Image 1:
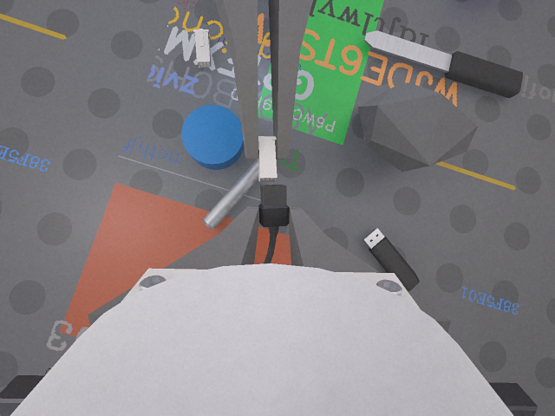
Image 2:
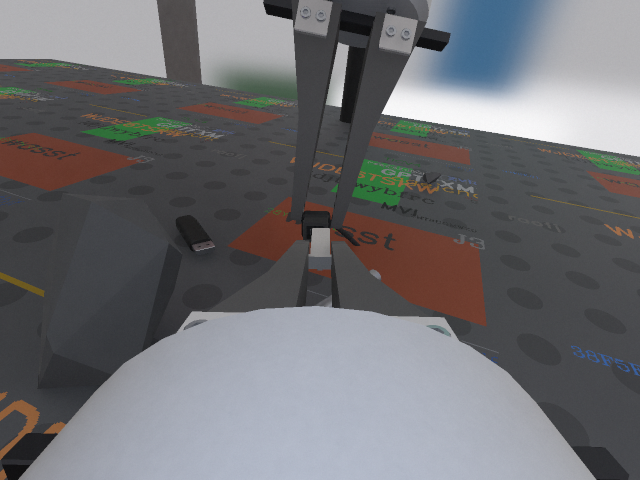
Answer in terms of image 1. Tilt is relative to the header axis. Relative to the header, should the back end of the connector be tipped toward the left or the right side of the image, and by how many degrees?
Toward the right side, 2 degrees
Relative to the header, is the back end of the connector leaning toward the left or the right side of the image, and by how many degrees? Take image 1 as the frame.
Toward the left side, 2 degrees
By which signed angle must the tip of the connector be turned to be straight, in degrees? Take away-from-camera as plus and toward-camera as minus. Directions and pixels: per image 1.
+18°
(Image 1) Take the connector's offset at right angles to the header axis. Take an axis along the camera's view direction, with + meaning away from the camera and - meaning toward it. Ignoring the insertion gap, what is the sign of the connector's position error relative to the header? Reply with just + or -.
-
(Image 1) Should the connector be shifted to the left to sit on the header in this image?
No
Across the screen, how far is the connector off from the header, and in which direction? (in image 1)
3.1 mm to the left
